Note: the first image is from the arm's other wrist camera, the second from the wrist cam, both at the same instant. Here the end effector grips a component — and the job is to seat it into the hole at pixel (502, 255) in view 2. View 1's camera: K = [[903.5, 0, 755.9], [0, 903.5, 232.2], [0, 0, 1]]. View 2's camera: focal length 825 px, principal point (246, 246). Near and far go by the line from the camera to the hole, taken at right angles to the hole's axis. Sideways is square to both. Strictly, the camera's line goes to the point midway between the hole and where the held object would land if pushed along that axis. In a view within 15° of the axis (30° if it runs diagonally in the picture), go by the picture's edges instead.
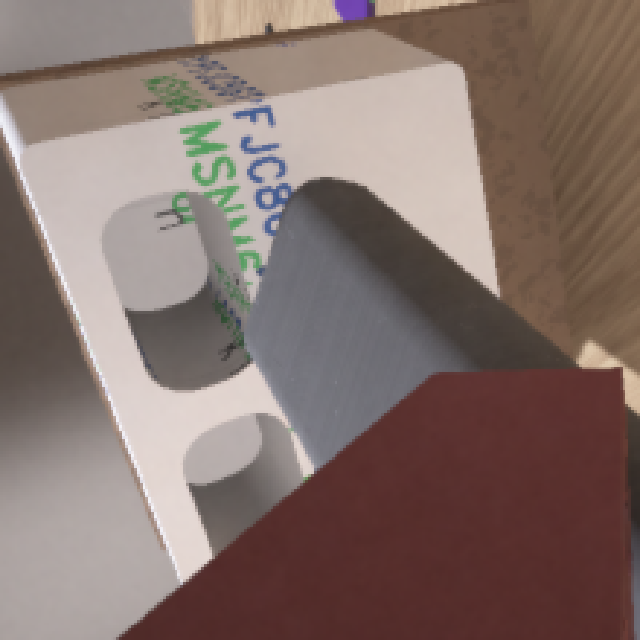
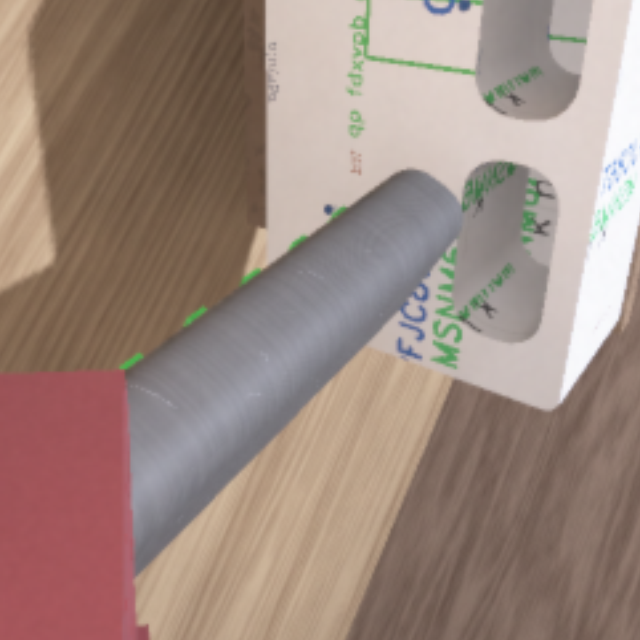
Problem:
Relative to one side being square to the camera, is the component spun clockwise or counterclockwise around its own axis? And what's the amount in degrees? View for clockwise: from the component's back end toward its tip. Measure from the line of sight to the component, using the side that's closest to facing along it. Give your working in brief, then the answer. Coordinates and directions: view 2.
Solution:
Across its tip, its midline runs from (367, 222) to (424, 268)
Square to the camera, that would run from (371, 218) to (420, 272)
So it's rolled about 10° counterclockwise
Answer: 10° counterclockwise
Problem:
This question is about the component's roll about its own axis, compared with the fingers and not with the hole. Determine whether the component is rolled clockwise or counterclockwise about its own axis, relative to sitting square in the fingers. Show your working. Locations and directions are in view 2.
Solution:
Across its tip, its midline runs from (367, 222) to (424, 268)
Square in the fingers, that would run from (363, 237) to (429, 254)
So it's rolled about 29° clockwise
Answer: clockwise
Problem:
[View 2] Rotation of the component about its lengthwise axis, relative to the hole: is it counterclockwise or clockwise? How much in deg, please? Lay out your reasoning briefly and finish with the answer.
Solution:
Across its tip, its midline runs from (367, 222) to (424, 268)
Matched to the hole, that would run from (363, 237) to (429, 254)
So it's rolled about 29° clockwise
Answer: 29° clockwise
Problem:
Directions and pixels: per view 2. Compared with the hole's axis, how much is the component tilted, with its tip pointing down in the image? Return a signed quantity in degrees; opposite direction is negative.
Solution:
-3
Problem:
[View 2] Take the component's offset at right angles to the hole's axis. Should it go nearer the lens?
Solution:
Yes
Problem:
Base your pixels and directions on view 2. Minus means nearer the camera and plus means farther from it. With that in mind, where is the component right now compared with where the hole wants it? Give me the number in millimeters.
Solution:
+10.7 mm
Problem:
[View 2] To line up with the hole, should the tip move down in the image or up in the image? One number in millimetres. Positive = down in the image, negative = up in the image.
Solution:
+12.7
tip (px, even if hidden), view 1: (313, 272)
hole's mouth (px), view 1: (186, 294)
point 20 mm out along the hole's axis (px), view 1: (221, 346)
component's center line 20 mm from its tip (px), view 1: (352, 319)
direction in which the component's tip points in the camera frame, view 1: [-0.63, -0.30, 0.72]
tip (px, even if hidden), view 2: (395, 245)
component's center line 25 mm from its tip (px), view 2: (324, 308)
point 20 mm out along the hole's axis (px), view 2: (451, 302)
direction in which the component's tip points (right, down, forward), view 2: [0.57, -0.38, 0.73]
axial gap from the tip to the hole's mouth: 6.6 mm
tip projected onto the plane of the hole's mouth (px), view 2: (413, 232)
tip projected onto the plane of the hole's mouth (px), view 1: (299, 258)
